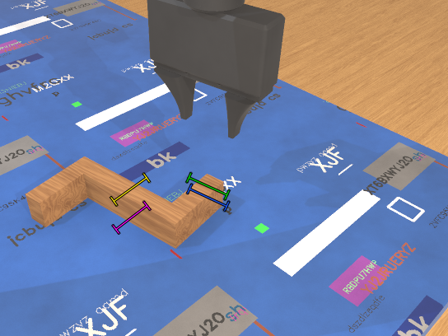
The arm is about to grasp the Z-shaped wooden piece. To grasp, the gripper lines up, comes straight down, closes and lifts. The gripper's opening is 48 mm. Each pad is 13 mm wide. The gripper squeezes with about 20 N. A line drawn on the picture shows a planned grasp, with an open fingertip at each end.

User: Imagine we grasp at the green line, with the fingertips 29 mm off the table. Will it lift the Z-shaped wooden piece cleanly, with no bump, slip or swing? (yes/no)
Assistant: yes
